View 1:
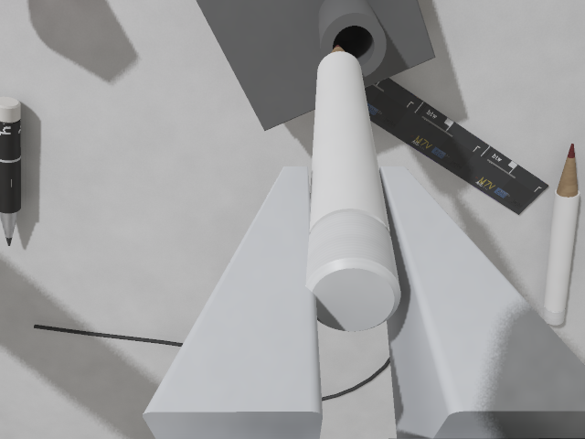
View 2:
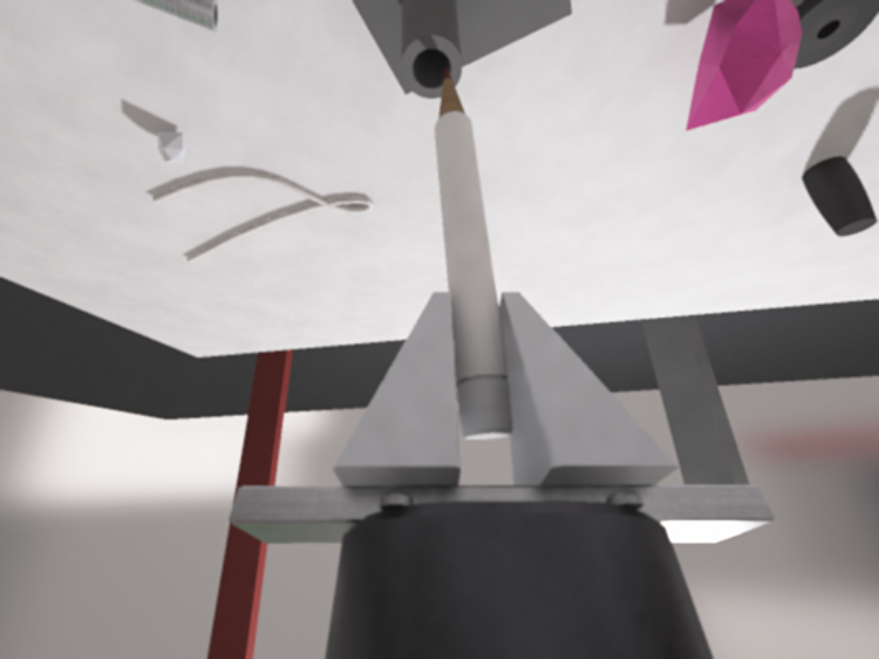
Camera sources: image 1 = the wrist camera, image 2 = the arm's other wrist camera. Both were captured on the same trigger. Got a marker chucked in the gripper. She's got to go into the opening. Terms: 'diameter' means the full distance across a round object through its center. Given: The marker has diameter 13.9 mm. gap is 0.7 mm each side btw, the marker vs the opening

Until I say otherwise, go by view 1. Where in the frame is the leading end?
(337, 46)
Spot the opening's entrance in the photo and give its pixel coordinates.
(353, 47)
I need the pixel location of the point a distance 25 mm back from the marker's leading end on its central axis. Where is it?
(338, 66)
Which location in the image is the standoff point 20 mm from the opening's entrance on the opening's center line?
(358, 62)
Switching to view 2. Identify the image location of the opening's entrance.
(431, 69)
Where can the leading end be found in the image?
(446, 70)
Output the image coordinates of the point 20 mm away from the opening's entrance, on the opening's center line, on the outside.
(433, 104)
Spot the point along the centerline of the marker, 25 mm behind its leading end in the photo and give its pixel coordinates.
(451, 114)
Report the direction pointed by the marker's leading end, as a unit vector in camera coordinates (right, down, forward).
[-0.07, -0.92, 0.38]
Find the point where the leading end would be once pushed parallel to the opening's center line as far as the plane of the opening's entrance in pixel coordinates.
(446, 69)
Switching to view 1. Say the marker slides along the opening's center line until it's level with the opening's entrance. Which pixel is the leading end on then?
(337, 46)
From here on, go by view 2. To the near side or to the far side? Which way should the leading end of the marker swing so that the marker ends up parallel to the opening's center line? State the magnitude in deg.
0°
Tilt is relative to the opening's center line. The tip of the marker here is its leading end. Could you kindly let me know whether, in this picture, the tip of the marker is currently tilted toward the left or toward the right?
The tip is tilted toward the left.
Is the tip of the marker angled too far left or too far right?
Too far left
